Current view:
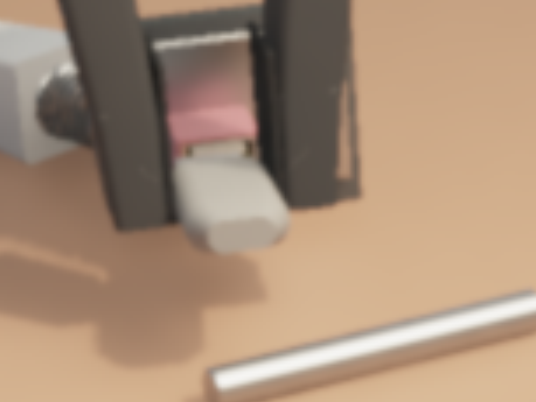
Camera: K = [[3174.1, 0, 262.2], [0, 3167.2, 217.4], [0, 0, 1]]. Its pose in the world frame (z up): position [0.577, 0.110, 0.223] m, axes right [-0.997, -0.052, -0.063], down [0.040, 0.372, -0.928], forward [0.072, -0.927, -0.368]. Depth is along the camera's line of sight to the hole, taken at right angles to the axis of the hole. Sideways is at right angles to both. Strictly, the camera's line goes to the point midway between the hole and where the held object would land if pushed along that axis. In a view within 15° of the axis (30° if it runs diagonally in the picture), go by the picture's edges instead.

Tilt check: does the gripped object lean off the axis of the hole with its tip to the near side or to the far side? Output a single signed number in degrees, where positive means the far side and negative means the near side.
8
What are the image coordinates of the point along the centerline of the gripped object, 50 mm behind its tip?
(241, 233)
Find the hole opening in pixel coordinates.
(220, 157)
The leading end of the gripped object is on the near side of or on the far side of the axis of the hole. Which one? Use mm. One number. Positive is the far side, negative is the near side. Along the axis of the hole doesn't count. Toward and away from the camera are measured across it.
-3
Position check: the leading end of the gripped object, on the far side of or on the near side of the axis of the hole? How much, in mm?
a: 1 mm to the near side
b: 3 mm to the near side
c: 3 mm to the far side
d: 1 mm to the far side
b
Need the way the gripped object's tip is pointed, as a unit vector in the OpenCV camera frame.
[-0.13, -0.24, 0.96]
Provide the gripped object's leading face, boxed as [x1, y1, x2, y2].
[174, 151, 242, 182]
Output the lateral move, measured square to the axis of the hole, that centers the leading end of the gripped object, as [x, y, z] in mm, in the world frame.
[-3.5, -0.9, -2.0]
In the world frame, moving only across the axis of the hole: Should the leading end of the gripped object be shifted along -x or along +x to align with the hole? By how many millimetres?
-x, 4 mm
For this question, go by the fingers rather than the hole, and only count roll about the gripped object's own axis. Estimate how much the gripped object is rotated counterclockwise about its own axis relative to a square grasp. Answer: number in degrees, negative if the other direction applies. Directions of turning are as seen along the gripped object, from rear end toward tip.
0
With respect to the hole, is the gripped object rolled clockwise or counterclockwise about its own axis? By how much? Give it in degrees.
0 degrees
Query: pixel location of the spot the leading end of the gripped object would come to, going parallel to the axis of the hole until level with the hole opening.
(199, 149)
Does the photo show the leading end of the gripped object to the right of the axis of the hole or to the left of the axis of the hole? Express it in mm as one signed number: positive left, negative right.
3
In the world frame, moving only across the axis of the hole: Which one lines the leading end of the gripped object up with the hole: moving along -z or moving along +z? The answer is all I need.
-z
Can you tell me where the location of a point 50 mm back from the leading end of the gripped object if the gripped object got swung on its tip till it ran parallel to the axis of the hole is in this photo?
(261, 268)
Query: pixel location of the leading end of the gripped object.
(208, 167)
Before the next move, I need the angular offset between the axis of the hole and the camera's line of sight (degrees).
22 degrees
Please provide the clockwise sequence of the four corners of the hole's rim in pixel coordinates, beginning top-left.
(184, 147), (253, 139), (255, 166), (186, 174)
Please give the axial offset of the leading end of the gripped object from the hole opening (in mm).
10 mm
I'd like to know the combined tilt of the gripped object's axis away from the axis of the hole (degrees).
8 degrees
